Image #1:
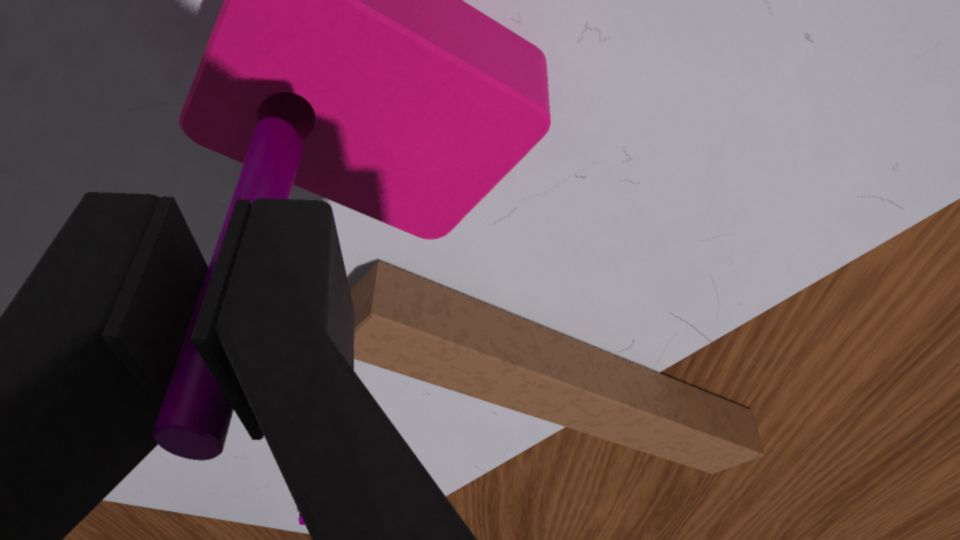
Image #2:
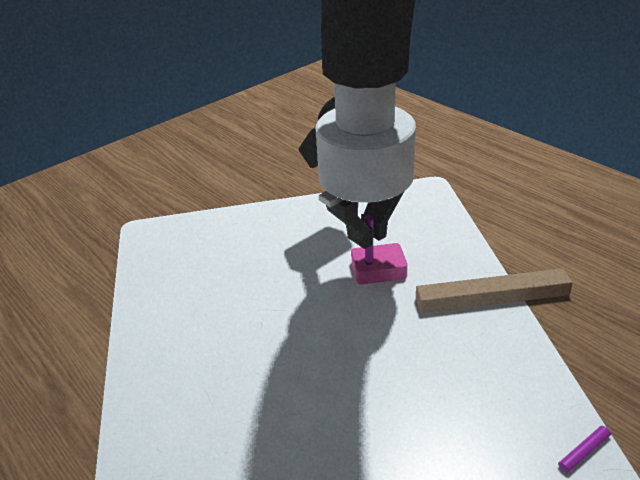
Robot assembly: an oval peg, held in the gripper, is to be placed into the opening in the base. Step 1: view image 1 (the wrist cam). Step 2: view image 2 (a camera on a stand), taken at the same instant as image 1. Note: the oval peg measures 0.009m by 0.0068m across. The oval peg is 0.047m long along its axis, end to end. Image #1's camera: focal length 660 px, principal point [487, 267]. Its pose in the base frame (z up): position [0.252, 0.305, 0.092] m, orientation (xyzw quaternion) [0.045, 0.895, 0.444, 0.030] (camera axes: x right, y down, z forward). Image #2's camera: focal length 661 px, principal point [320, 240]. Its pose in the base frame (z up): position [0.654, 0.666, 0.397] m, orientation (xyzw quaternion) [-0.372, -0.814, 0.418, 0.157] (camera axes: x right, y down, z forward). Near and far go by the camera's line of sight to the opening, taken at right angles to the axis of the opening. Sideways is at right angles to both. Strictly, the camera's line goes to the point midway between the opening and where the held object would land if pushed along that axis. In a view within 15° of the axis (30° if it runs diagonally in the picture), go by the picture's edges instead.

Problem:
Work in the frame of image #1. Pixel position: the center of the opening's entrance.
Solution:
[286, 119]
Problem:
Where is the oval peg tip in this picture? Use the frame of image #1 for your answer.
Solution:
[279, 139]
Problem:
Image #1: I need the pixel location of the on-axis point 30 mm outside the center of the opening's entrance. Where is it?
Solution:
[237, 282]
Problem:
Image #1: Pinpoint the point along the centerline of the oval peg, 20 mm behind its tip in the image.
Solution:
[247, 244]
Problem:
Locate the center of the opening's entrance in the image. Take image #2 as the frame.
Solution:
[368, 261]
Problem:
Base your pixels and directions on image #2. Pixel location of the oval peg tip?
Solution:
[369, 260]
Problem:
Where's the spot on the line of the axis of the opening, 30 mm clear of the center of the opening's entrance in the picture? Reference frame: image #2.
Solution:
[368, 235]
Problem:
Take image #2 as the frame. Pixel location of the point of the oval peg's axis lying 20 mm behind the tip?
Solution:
[369, 242]
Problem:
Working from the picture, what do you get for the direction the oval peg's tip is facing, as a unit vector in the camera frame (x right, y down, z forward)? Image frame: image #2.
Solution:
[0.06, 0.80, 0.60]
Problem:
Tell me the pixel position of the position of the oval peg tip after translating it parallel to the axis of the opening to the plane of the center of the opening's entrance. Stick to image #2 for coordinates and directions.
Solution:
[369, 262]
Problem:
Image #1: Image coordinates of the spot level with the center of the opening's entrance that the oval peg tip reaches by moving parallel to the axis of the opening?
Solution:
[283, 126]
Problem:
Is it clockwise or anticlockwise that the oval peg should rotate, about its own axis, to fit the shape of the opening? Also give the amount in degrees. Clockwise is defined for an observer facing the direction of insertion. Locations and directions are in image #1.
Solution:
32° clockwise
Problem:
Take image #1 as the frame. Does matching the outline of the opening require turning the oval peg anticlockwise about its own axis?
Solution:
no
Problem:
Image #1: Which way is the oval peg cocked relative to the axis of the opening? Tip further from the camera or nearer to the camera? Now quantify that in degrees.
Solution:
0°
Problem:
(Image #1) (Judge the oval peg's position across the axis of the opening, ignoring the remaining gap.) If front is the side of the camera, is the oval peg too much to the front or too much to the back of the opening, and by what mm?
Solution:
Too much to the back, 1.7 mm.
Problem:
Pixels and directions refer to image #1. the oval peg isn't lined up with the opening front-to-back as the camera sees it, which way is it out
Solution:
back, away from the camera
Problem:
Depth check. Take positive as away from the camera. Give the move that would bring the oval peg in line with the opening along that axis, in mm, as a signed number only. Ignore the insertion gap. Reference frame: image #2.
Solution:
+1.6
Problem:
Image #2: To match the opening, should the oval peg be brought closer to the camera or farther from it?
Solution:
Farther
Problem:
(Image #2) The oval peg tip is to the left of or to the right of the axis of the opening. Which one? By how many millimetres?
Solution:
0.4 mm right
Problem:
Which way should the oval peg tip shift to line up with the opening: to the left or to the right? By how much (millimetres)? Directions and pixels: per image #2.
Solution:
0.4 mm left
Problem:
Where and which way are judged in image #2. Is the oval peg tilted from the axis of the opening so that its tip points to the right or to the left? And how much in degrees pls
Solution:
0°
